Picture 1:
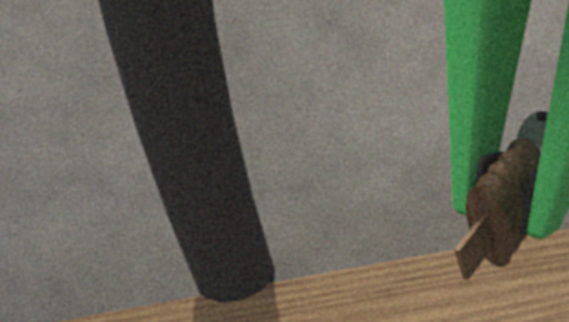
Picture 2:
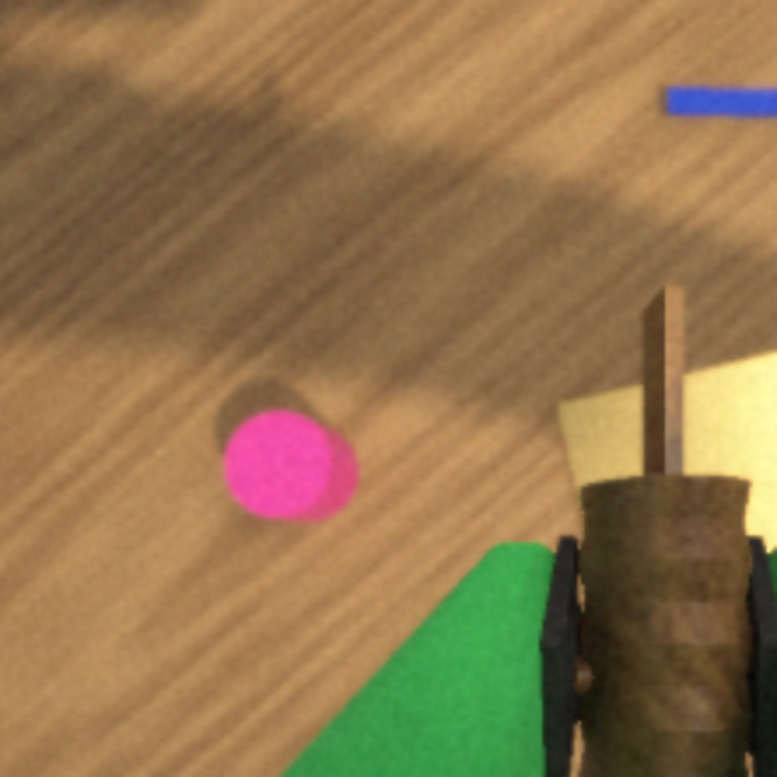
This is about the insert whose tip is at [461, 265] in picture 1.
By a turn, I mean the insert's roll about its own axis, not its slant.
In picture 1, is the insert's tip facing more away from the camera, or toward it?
toward

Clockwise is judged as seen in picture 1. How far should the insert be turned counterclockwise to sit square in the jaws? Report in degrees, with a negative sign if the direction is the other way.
-10.9
